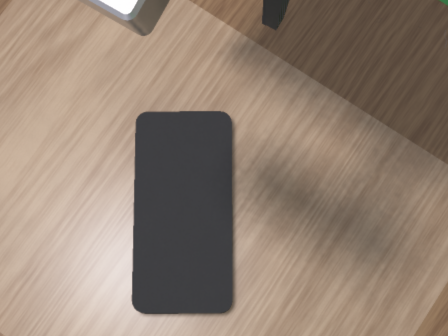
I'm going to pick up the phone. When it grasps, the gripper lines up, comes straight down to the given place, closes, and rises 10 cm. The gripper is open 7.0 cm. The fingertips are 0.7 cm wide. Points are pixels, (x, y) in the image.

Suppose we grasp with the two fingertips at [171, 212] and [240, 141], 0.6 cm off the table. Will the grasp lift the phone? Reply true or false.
false
